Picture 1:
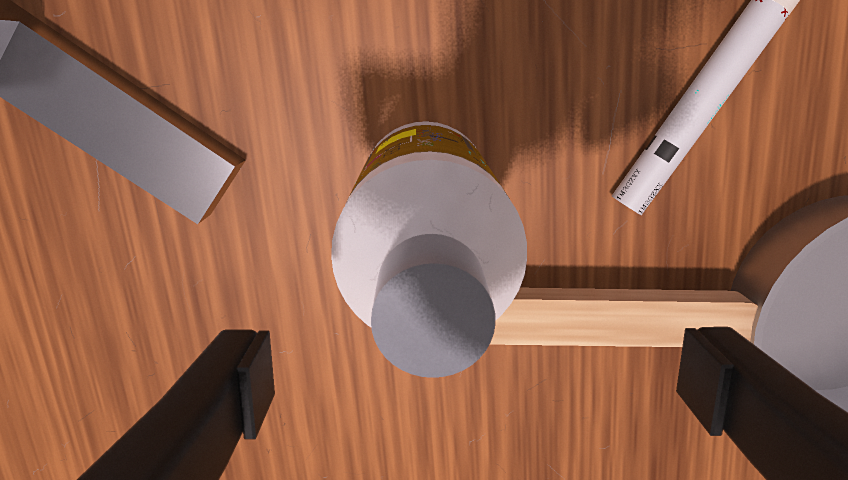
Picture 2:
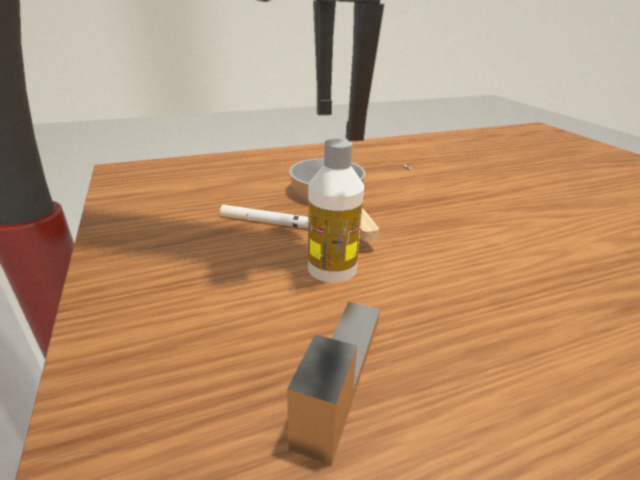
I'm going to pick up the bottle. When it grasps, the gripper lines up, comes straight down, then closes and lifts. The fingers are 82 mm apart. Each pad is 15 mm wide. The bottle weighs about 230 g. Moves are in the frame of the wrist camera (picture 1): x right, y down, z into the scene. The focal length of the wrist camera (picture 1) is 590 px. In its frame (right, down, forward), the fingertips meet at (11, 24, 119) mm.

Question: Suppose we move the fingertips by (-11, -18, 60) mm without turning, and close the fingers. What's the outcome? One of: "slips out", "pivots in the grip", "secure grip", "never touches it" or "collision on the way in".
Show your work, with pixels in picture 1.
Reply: Open fingertips: (288, 260) and (559, 259)
Their height above the table: 103 mm
Way in: clear.
The fingers overlap it by 48 mm from their tips.
Width at the pads: 57 mm
Once gripped, the pads press on it head-on.
Weight: about 230 g
Center of mass: (427, 219), 2 mm horizontally from the middle of where it's gripped
The pads can hold that.
Answer: secure grip

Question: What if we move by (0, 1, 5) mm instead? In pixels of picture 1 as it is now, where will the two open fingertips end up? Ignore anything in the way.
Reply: (278, 360) and (670, 358)

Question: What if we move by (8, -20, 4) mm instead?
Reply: (314, 263) and (708, 261)

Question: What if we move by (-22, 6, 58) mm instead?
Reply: (249, 342) and (523, 340)

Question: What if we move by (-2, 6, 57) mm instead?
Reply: (317, 342) and (591, 340)

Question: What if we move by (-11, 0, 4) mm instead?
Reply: (226, 357) and (619, 355)

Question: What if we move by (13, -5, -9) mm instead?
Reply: (332, 347) and (772, 344)
